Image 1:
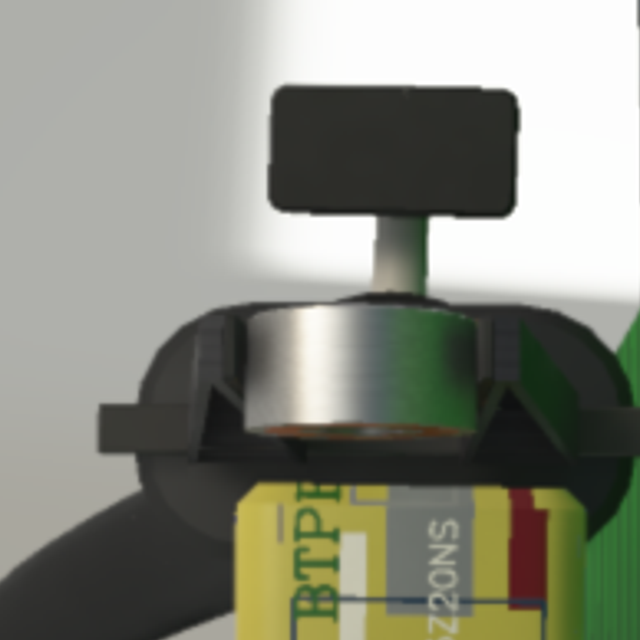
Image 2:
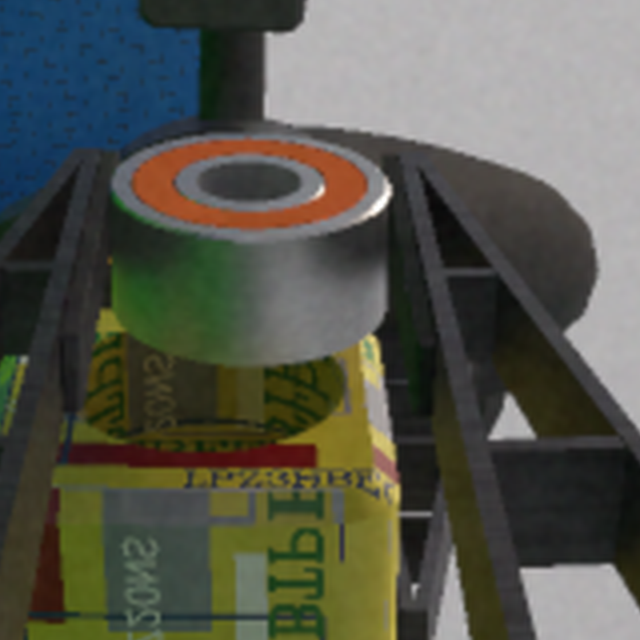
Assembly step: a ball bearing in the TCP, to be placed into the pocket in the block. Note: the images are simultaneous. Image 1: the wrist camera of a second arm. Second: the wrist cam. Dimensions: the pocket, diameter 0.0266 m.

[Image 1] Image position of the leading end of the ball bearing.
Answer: (360, 431)
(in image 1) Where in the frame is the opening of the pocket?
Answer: (397, 489)
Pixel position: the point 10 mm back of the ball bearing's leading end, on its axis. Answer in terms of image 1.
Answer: (361, 343)
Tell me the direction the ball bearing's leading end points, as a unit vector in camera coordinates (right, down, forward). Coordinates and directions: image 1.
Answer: [0.00, 1.00, -0.02]
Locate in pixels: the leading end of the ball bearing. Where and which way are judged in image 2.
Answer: (248, 301)
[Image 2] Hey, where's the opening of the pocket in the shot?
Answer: (204, 381)
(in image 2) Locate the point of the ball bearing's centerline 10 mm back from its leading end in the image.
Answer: (249, 205)
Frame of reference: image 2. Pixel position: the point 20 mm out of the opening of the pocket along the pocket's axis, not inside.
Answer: (200, 185)
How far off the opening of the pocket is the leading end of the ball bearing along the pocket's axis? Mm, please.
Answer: 6.4 mm
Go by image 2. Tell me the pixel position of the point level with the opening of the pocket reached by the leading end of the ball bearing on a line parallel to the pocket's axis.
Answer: (249, 361)
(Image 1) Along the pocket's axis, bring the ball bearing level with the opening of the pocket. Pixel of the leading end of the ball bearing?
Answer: (359, 488)
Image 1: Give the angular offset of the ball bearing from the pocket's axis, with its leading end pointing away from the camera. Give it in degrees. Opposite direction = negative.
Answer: 0
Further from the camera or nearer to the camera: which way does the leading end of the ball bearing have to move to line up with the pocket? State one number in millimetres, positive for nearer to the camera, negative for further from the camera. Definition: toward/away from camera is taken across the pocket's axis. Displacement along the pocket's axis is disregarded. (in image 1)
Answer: -4.1
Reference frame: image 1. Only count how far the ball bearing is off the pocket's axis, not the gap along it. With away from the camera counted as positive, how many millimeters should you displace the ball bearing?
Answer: 4.1 mm
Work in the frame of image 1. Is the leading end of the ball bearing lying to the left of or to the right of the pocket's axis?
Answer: left
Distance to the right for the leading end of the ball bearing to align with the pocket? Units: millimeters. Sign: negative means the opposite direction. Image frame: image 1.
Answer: 4.3
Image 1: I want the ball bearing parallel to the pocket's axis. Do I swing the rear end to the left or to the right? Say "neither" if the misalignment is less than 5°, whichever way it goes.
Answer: neither
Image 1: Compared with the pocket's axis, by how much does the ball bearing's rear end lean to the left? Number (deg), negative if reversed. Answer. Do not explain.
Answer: 1
